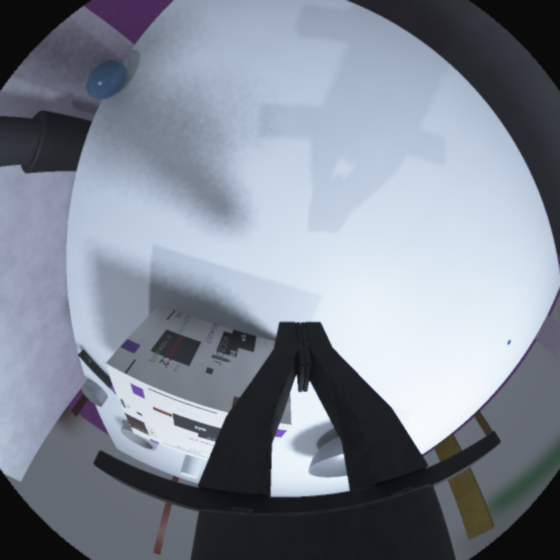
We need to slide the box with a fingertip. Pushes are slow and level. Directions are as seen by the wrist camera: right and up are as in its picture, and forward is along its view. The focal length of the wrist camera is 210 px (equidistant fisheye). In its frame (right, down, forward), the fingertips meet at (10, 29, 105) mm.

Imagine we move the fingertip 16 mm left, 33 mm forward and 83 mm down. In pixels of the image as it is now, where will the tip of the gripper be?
(271, 422)

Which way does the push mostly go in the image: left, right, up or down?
down

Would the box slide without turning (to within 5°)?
No.
